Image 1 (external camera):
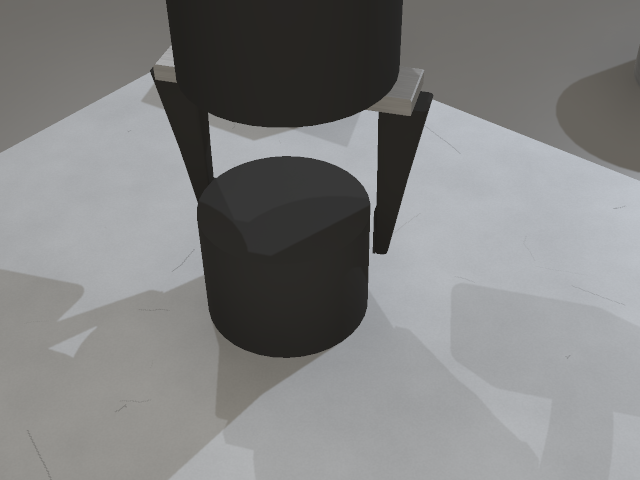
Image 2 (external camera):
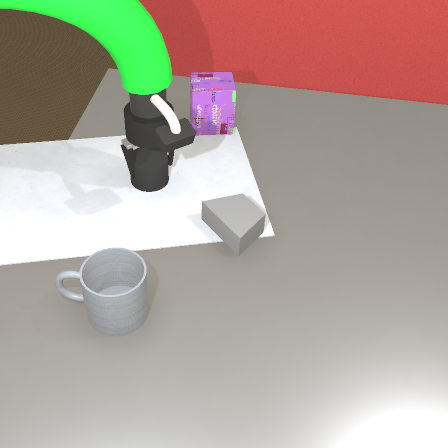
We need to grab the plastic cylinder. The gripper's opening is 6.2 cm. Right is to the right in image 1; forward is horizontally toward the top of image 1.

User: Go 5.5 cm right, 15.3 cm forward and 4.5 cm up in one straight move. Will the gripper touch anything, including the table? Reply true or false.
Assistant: false
